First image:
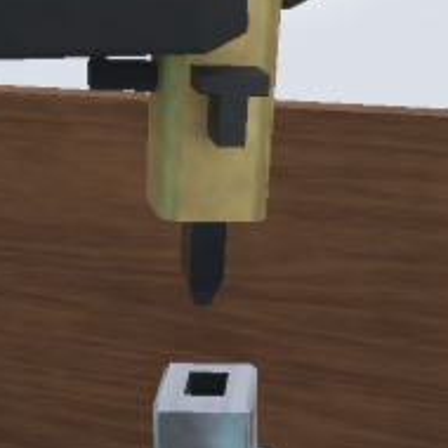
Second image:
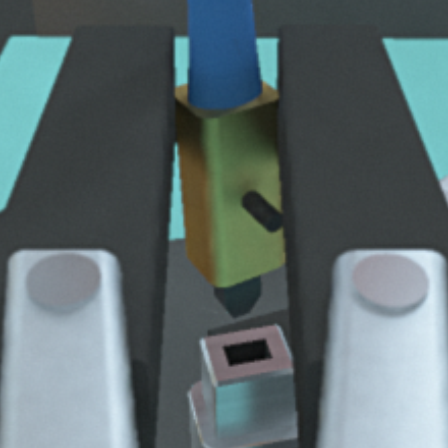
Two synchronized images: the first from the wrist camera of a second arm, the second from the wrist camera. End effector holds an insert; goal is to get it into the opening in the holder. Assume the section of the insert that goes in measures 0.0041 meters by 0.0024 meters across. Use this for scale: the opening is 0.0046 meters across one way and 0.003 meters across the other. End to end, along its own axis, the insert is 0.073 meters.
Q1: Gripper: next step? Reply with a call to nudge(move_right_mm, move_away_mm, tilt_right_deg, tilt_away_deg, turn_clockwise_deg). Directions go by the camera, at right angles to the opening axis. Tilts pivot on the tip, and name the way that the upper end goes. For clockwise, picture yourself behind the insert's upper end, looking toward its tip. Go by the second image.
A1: nudge(0.8, 0.7, 2, -4, 15)
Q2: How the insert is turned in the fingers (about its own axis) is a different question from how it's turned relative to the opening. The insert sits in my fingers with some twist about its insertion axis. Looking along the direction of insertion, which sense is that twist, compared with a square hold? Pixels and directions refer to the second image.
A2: Counterclockwise
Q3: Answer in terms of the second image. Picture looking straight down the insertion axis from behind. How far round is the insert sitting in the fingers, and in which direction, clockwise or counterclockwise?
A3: 28.3° counterclockwise
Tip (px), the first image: (199, 301)
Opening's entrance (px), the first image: (206, 383)
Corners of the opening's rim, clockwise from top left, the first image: (189, 371), (228, 372), (224, 396), (183, 395)
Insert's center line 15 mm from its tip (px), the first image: (210, 83)
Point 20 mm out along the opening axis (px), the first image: (201, 101)
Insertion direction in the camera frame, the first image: [0.01, 0.88, 0.48]
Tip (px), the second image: (238, 313)
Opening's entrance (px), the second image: (247, 352)
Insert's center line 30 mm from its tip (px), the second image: (222, 38)
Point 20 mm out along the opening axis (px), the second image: (244, 194)
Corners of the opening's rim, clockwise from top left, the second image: (222, 346), (265, 338), (273, 358), (228, 366)
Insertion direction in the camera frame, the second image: [0.03, 0.87, 0.49]
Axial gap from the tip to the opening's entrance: 6 mm
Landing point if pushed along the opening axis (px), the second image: (239, 357)
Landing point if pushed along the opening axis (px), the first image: (201, 378)
